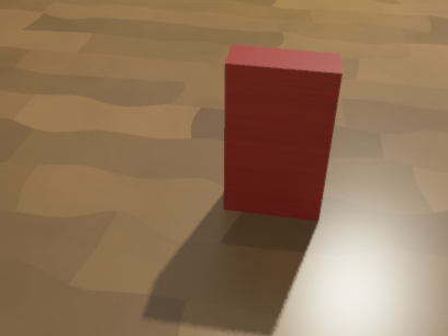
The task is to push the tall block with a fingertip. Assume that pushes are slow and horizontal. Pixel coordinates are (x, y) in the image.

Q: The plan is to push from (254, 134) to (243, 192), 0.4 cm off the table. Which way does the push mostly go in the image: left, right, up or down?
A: down

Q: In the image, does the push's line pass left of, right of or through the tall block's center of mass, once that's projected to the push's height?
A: Left of it

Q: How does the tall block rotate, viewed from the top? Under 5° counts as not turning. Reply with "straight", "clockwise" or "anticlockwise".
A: anticlockwise
